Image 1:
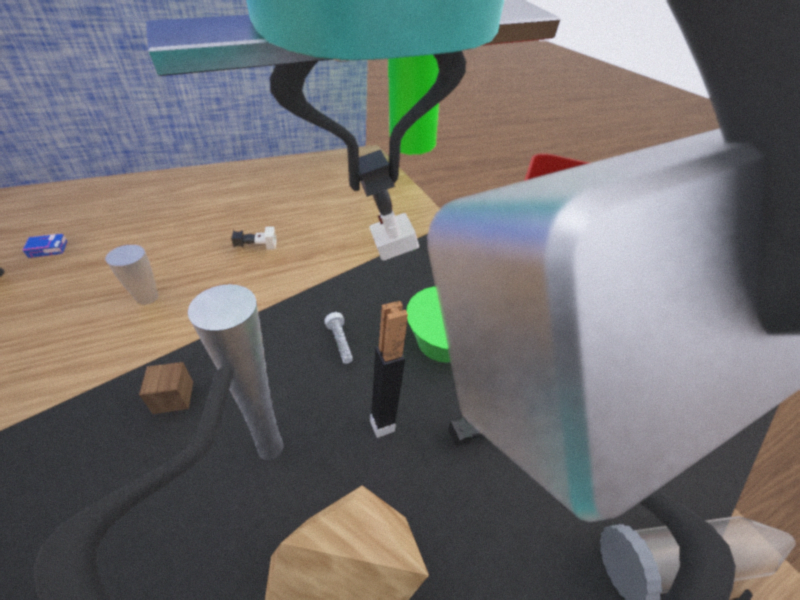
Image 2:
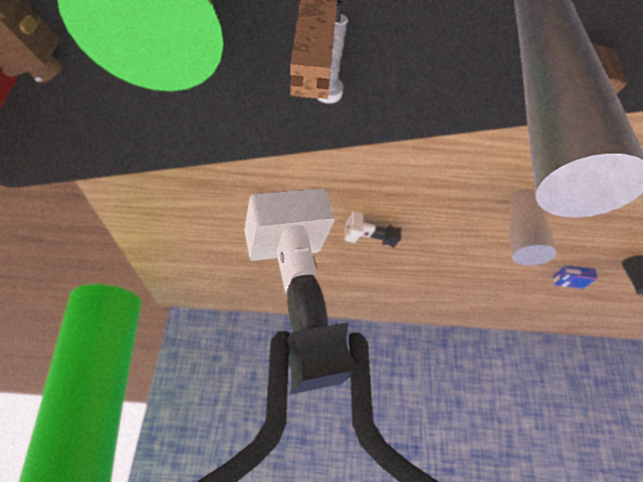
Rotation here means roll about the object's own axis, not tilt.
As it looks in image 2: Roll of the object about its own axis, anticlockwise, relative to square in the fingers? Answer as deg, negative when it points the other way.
-9

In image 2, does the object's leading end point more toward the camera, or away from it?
Away

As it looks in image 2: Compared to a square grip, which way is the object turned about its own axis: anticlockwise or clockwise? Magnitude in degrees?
9° clockwise

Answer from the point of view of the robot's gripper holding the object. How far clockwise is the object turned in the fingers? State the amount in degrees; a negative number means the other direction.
9
